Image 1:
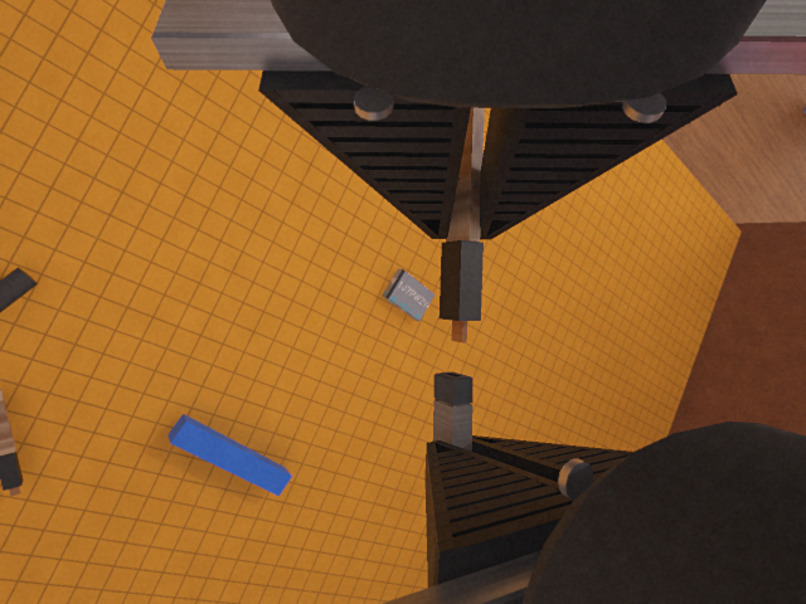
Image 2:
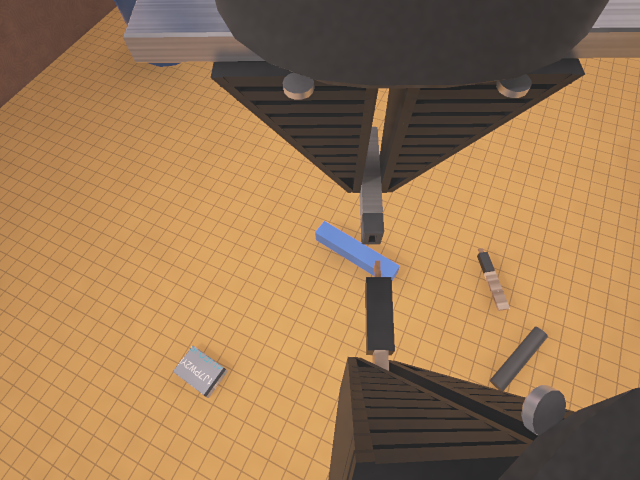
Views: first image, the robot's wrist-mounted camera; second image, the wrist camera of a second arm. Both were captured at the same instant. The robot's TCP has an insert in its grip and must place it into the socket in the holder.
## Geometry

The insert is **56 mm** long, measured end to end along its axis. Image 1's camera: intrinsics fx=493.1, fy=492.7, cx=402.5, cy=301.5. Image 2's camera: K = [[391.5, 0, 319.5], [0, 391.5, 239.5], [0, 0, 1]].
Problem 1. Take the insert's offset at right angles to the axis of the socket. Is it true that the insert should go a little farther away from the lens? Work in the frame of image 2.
Yes
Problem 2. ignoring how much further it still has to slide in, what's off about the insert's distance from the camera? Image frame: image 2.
it's too close
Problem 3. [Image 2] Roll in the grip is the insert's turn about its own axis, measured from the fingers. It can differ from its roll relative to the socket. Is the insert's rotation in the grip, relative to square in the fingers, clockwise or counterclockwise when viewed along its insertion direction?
Counterclockwise
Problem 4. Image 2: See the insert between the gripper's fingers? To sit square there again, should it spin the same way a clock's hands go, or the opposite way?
It should spin the same way as a clock's hands, by 31.8°.
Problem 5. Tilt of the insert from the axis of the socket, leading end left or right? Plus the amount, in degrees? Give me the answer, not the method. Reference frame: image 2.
Right, 1.2 degrees
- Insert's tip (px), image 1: [459, 341]
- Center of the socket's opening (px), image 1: [453, 374]
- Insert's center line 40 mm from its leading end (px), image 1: [464, 167]
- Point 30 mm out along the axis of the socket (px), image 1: [455, 247]
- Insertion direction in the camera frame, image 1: [-0.01, 1.00, 0.03]
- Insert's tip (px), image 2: [377, 263]
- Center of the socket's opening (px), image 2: [372, 239]
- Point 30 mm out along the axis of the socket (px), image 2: [378, 350]
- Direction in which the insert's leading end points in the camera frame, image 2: [0.03, -0.91, 0.41]
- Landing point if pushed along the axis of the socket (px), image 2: [375, 234]
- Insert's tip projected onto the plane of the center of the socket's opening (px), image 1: [458, 377]
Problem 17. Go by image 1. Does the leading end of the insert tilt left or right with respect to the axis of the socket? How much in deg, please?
Left, 1.0 degrees
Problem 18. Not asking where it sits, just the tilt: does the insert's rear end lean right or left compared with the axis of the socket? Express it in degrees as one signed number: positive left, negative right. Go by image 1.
-1.0
